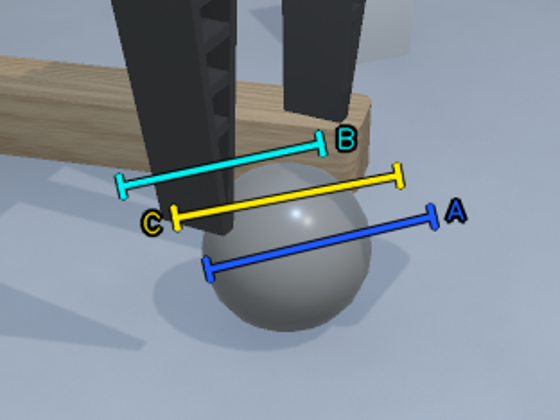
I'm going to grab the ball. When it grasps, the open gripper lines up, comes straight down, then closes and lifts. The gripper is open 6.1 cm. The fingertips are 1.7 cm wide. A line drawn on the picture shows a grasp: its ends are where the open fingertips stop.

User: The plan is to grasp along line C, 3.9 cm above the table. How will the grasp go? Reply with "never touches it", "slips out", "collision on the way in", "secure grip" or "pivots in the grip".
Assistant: slips out
